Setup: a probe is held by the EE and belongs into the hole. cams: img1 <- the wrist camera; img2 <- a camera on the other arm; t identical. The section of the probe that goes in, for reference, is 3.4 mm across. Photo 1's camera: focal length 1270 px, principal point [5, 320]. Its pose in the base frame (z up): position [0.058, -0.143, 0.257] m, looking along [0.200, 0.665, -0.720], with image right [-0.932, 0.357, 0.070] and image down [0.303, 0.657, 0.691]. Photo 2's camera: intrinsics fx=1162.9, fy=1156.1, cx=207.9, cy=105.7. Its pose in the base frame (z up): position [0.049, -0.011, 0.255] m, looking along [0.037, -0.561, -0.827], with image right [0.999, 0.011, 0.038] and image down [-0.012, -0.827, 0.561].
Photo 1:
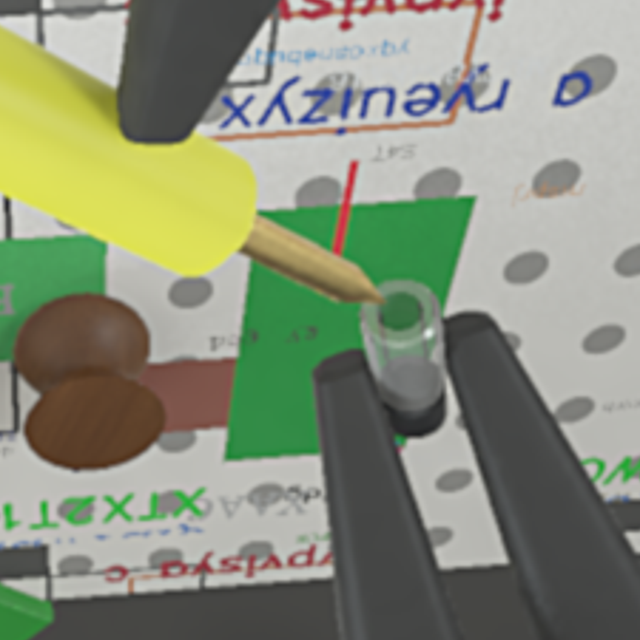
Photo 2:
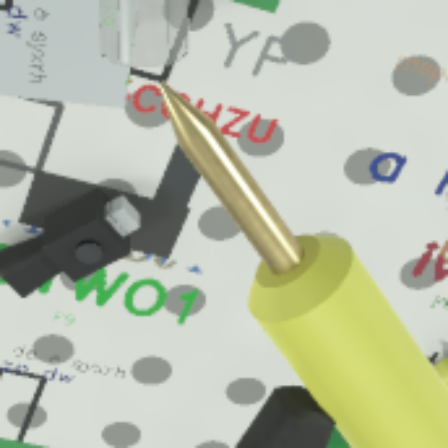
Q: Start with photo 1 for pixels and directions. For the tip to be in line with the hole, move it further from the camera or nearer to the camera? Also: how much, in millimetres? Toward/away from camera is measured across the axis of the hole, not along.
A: 0.0 mm

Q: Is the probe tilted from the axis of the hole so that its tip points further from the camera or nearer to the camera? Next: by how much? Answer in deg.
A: nearer, 1°

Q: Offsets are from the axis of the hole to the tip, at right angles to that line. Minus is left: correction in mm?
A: 1.3 mm
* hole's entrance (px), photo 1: [399, 311]
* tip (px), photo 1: [382, 301]
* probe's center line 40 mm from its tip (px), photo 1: [20, 120]
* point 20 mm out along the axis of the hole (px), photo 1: [382, 191]
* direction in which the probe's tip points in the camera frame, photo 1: [0.79, 0.31, 0.54]
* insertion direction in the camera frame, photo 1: [0.32, 0.44, 0.84]
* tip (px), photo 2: [161, 83]
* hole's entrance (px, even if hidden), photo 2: [144, 57]
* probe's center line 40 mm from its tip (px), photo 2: [399, 417]
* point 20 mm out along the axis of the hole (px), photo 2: [148, 290]
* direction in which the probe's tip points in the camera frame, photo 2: [-0.53, -0.76, -0.39]
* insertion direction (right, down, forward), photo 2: [0.00, -0.95, -0.31]
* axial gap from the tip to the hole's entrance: 2.3 mm
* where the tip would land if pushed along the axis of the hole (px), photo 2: [160, 56]
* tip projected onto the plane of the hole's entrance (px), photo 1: [384, 313]

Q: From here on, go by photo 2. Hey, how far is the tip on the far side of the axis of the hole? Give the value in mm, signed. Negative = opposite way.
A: 0.2
